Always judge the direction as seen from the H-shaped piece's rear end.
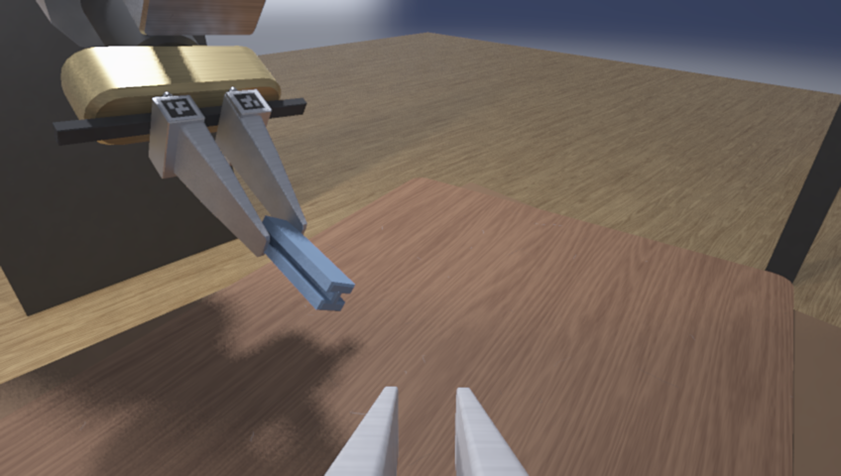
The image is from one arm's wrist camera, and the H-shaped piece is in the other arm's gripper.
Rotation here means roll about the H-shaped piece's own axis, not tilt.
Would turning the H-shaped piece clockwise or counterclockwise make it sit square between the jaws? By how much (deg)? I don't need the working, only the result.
Clockwise, 27°

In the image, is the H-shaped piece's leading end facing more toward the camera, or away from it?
Toward

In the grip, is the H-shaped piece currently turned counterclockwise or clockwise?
Counterclockwise
